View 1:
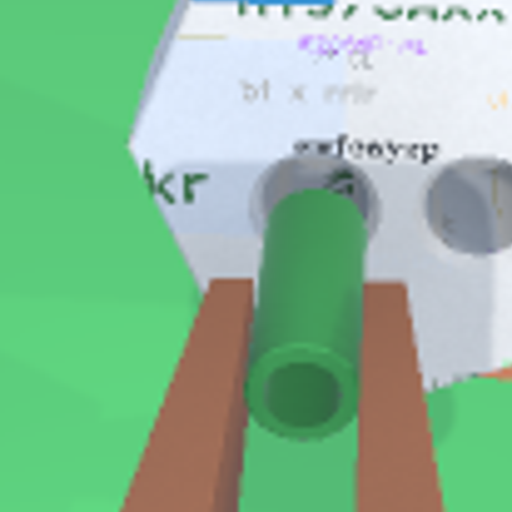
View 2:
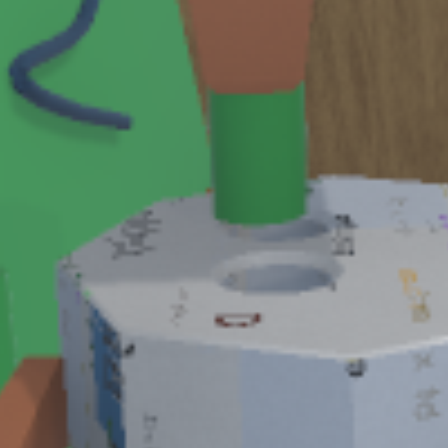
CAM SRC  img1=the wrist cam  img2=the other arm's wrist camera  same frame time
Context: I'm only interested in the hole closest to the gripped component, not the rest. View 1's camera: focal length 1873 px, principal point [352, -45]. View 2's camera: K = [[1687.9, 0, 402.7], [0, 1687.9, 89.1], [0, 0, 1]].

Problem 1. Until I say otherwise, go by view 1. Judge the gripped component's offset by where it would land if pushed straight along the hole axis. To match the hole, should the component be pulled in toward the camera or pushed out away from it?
Pulled in
